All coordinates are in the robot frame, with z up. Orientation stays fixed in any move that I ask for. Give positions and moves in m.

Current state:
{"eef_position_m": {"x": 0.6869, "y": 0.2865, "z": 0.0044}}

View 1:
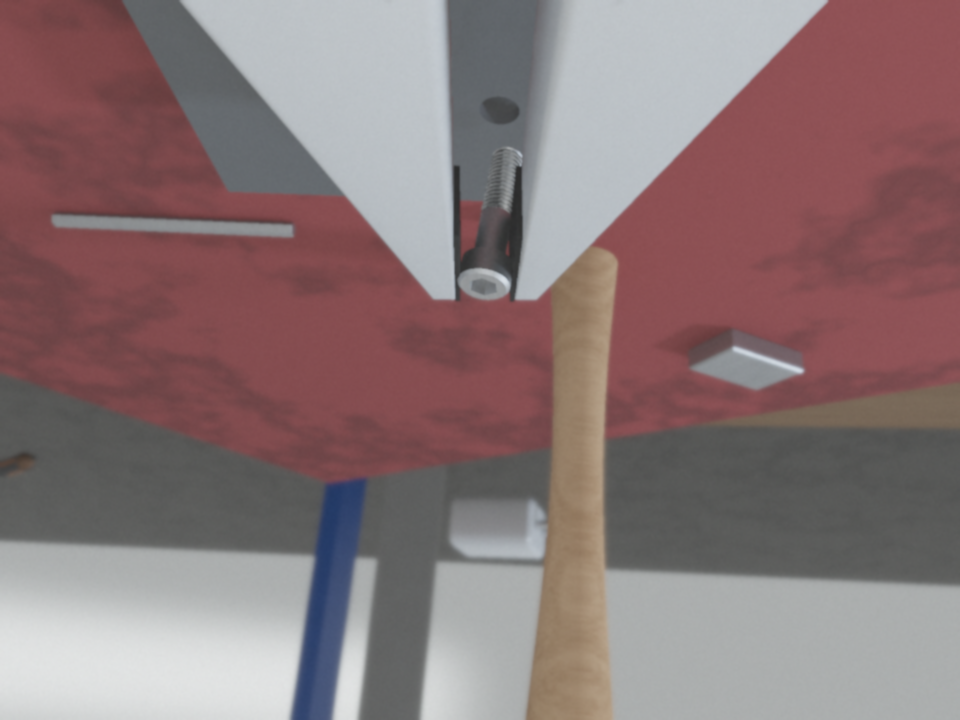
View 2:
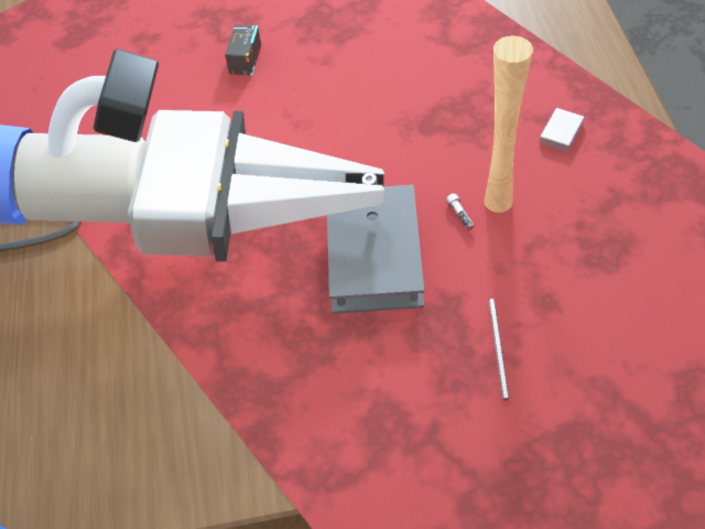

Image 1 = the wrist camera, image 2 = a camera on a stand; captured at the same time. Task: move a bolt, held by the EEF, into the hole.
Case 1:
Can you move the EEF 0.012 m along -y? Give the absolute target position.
{"x": 0.6869, "y": 0.2745, "z": 0.0044}
